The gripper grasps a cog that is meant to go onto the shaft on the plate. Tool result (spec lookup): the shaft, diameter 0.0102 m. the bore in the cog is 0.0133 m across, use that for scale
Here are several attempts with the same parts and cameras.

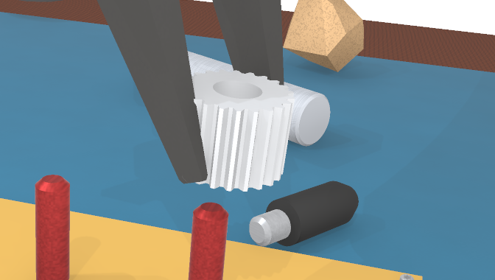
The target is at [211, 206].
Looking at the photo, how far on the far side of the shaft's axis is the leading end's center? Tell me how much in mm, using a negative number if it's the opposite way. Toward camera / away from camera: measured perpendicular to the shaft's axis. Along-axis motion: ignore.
-1.2
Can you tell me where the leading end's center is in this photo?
[228, 164]
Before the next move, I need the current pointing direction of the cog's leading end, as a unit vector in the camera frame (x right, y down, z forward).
[-0.11, 0.90, 0.42]
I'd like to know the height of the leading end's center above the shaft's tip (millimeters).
13.9 mm

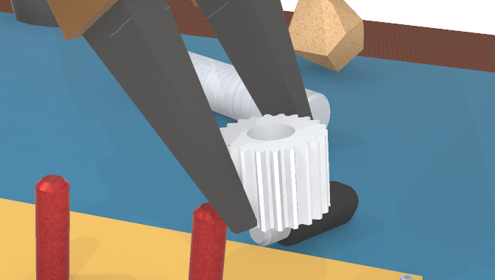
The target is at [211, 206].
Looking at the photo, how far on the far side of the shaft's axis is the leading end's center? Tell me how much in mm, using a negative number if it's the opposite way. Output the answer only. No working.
-0.9
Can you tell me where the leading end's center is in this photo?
[275, 206]
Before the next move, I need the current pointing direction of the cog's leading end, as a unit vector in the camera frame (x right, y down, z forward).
[0.08, 0.93, 0.35]
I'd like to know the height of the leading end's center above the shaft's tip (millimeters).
2.7 mm

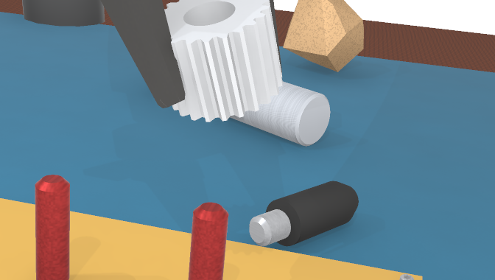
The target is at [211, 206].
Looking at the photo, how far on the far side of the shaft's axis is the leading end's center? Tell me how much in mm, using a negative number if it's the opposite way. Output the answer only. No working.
-1.3
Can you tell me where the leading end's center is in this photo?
[226, 88]
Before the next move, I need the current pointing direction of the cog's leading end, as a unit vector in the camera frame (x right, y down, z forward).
[0.18, 0.80, 0.57]
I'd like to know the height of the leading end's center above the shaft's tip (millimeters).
35.6 mm

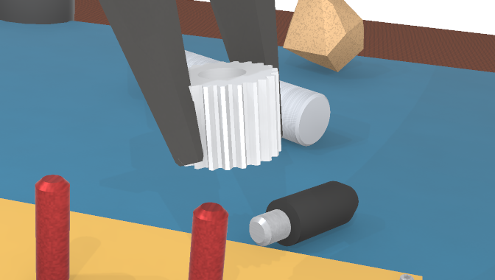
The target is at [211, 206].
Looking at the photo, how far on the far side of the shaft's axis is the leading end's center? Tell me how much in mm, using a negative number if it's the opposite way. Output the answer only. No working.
2.1
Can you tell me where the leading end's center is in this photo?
[226, 151]
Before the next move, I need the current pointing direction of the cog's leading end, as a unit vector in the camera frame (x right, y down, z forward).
[0.06, 0.95, 0.32]
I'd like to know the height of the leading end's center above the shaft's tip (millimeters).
16.6 mm

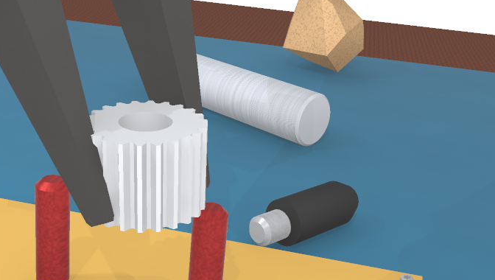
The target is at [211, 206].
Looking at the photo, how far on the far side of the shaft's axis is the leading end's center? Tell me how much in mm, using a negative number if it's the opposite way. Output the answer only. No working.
-18.0
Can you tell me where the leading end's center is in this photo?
[145, 202]
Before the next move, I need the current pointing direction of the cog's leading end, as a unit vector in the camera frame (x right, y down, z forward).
[-0.04, 0.92, 0.39]
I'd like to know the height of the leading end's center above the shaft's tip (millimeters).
8.5 mm

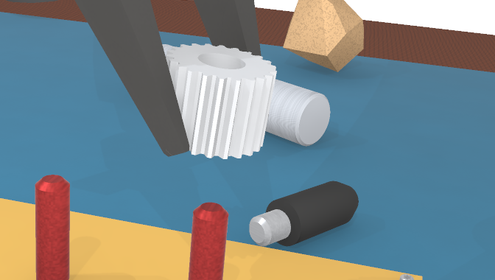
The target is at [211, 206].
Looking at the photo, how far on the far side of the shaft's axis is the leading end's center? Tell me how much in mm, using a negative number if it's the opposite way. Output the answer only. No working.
7.0
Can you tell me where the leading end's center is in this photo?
[210, 135]
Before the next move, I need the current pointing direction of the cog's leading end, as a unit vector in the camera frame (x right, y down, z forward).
[-0.16, 0.90, 0.40]
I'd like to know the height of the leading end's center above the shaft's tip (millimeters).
19.1 mm

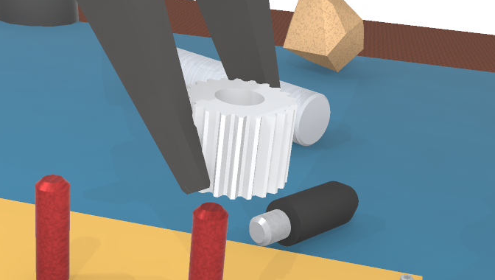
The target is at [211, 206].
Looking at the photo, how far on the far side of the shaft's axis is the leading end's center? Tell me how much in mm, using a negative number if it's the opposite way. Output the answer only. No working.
-4.2
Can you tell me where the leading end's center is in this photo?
[231, 173]
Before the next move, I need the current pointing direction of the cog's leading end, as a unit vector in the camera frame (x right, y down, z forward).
[-0.10, 0.92, 0.39]
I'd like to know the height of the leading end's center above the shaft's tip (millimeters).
12.6 mm

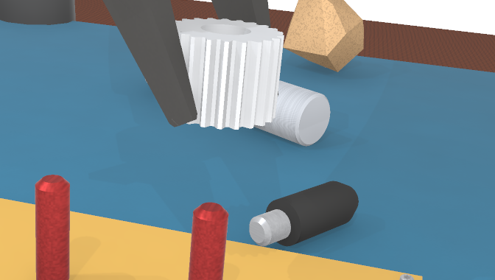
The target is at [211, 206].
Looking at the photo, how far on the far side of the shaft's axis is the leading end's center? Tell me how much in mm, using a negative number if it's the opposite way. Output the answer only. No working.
0.0
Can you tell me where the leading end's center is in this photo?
[219, 110]
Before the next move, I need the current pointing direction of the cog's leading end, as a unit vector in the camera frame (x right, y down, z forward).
[-0.08, 0.94, 0.34]
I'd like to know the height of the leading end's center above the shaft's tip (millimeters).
28.9 mm
